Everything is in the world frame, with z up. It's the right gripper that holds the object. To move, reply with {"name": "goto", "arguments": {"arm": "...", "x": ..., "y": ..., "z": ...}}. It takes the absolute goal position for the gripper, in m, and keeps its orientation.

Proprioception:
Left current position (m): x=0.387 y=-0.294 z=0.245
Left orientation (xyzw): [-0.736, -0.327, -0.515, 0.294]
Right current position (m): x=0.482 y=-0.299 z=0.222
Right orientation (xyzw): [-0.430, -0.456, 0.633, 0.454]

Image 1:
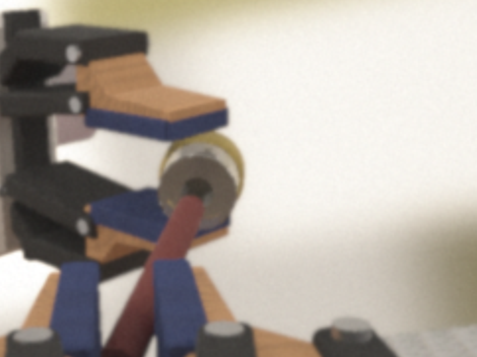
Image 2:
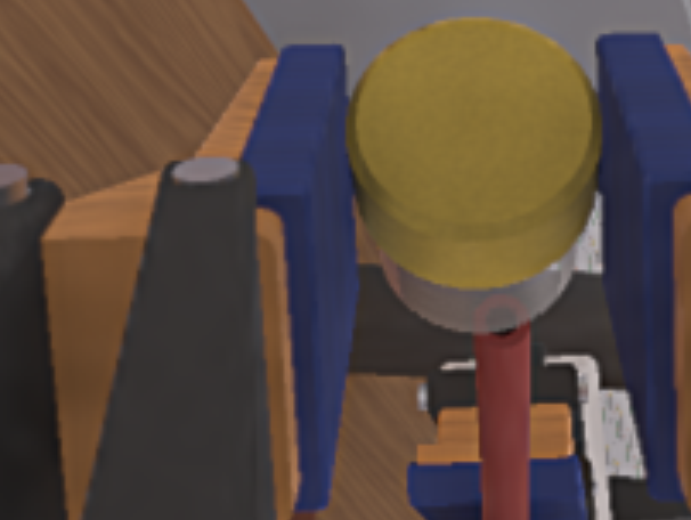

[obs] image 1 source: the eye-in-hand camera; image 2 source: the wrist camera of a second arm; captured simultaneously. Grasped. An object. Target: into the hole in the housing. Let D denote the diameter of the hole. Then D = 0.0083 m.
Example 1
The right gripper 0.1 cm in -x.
{"name": "goto", "arguments": {"arm": "right", "x": 0.481, "y": -0.299, "z": 0.222}}
